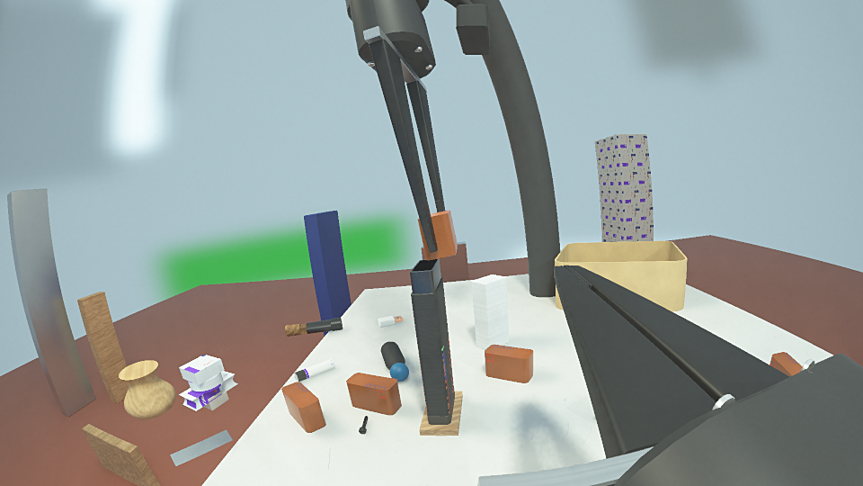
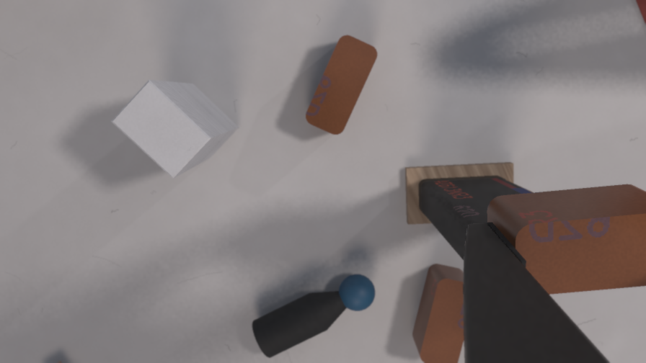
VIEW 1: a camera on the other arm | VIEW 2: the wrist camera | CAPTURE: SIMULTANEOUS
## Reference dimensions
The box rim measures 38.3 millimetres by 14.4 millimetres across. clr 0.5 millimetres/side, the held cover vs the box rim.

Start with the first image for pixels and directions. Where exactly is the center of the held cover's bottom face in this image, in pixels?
[443, 252]
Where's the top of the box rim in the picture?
[425, 264]
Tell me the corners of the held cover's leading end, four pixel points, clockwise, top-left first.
[432, 249], [457, 244], [456, 255], [425, 261]
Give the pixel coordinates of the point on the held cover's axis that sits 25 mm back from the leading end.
[435, 214]
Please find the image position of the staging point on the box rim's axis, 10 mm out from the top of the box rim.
[423, 250]
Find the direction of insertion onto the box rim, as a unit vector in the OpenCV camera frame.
[0.11, 0.98, 0.14]
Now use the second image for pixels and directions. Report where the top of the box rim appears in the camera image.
[549, 258]
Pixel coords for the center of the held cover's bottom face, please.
[563, 221]
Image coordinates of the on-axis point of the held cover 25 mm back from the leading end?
[604, 253]
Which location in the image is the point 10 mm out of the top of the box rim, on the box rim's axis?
[563, 267]
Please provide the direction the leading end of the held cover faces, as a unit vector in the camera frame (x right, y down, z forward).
[0.00, -0.24, 0.97]
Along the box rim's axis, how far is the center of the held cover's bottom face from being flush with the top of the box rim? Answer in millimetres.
8 mm
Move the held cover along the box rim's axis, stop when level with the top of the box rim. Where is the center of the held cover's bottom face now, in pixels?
[552, 215]
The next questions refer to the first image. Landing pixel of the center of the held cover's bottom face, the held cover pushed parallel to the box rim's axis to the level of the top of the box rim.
[444, 263]
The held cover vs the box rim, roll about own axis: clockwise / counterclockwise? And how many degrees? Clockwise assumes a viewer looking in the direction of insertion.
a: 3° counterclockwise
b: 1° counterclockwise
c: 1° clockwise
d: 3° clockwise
a
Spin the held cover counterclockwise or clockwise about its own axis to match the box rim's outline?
Clockwise
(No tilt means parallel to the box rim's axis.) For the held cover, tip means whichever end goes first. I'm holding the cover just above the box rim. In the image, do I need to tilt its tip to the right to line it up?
No
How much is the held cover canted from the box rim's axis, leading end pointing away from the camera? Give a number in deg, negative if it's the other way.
-1
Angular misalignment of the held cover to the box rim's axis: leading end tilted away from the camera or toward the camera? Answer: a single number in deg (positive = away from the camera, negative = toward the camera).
-1
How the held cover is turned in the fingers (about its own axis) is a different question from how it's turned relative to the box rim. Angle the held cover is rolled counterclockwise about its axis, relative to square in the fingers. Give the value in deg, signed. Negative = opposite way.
5
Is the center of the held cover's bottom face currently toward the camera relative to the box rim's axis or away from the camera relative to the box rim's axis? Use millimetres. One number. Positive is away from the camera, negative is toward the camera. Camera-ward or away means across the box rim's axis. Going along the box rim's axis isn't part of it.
-3
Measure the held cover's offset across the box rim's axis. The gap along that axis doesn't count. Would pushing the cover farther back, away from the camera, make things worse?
No
